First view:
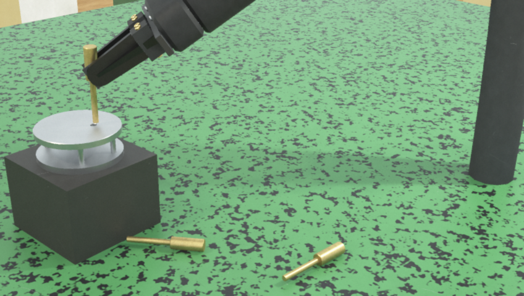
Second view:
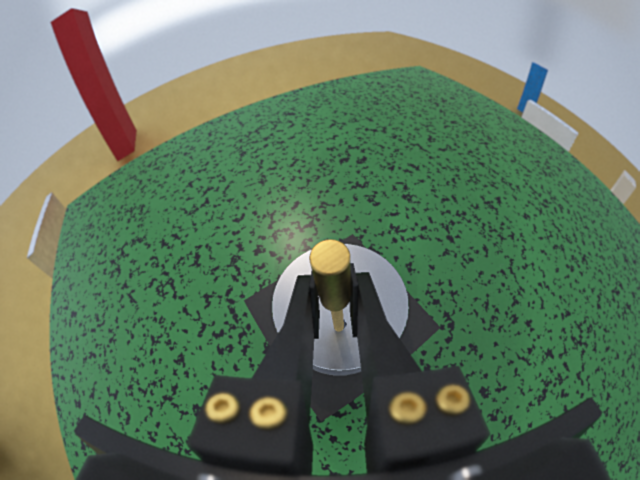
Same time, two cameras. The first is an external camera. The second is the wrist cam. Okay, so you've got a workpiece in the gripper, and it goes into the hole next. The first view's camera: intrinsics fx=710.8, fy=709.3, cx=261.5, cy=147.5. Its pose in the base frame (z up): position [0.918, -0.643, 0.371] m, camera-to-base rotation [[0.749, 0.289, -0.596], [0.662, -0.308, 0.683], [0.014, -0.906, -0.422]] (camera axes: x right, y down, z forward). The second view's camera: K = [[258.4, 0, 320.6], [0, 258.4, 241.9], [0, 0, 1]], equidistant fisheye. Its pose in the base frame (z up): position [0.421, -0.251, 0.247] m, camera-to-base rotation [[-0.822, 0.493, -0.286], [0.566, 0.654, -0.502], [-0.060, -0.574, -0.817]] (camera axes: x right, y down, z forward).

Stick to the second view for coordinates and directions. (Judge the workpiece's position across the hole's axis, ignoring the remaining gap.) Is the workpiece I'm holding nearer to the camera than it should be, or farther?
It's nearer than it should be.
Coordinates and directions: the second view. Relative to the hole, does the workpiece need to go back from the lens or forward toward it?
Back from the lens, 2.5 mm.
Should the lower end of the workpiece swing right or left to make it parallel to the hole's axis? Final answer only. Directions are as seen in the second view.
left
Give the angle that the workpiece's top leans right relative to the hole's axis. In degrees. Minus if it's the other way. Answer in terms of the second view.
-2
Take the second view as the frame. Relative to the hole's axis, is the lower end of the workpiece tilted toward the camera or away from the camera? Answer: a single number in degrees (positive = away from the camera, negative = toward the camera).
1
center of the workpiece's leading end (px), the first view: [95, 122]
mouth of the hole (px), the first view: [93, 124]
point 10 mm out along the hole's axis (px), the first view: [92, 114]
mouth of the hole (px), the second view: [340, 323]
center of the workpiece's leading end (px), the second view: [338, 326]
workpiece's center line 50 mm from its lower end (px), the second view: [334, 290]
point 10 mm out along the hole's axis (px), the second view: [340, 318]
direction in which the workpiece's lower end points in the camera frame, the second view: [0.10, 0.56, 0.82]
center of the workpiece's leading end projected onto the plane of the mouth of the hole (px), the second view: [338, 328]
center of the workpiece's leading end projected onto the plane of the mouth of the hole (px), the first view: [96, 124]
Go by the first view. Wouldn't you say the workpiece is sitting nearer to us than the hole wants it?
Yes
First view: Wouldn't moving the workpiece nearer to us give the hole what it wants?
No
